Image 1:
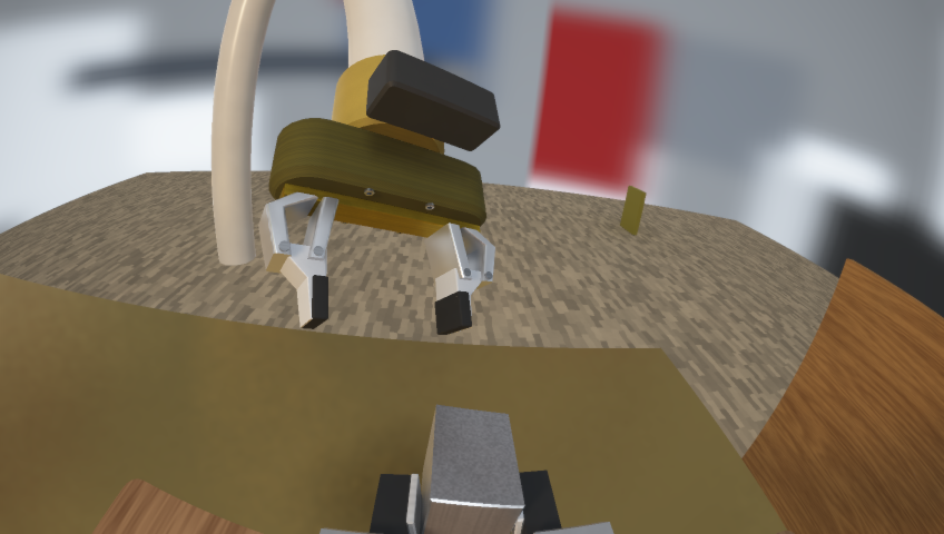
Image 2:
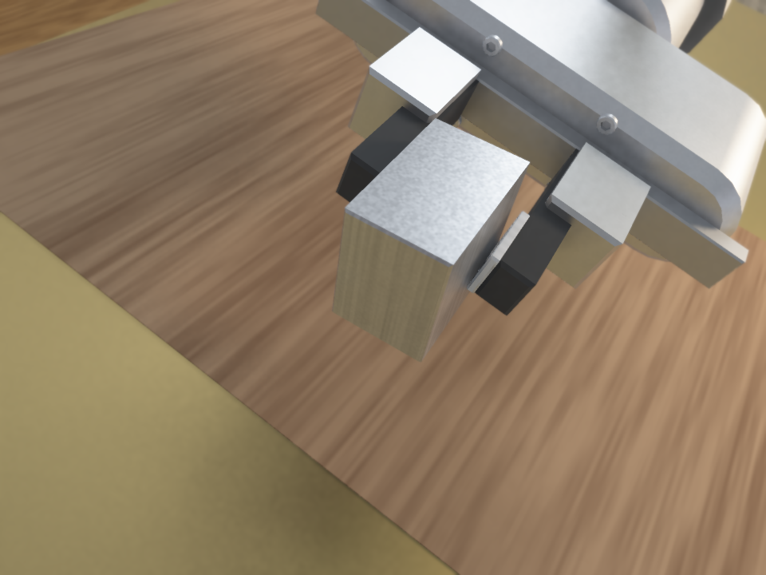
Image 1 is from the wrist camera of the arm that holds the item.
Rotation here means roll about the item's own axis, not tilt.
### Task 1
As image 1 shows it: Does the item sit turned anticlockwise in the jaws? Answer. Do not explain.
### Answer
No
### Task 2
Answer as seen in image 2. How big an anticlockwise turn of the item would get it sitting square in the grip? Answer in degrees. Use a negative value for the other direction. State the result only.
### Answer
-11.9
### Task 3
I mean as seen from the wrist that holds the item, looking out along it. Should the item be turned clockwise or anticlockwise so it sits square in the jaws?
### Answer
Anticlockwise
